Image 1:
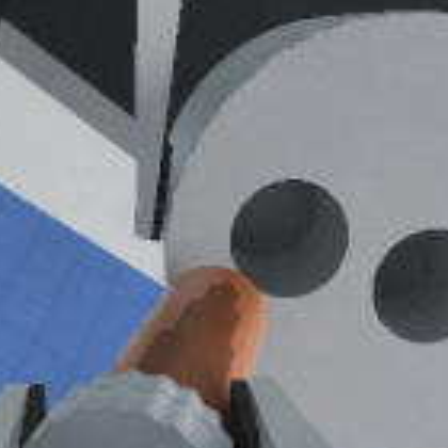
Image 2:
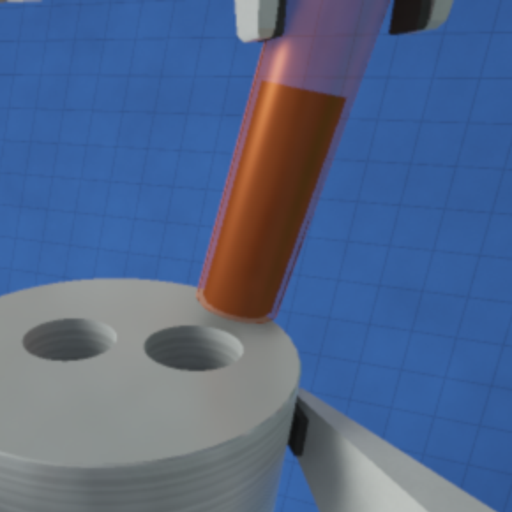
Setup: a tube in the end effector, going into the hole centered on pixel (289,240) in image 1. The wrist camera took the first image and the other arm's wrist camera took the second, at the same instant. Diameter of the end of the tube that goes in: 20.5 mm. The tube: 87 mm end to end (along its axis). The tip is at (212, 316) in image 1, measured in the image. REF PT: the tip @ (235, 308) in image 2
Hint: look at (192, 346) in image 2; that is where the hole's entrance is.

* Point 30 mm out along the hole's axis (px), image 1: (314, 274)
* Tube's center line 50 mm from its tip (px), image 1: (168, 402)
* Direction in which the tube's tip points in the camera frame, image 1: [0.21, -0.37, 0.90]
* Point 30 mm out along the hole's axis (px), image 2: (201, 212)
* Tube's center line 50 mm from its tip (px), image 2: (307, 78)
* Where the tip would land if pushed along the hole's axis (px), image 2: (234, 316)
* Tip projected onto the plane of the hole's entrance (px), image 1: (212, 313)

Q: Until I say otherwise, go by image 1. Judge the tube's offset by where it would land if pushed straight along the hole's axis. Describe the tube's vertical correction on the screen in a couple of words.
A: Move it up

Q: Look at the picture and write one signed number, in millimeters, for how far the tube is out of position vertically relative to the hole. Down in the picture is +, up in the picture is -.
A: +14.4 mm

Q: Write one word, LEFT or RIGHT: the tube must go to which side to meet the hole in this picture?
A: RIGHT

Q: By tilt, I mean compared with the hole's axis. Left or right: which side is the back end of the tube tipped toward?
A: Left

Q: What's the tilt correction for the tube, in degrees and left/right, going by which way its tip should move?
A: 11° left

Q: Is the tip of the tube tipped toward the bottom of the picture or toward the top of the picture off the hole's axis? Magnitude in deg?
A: 0°
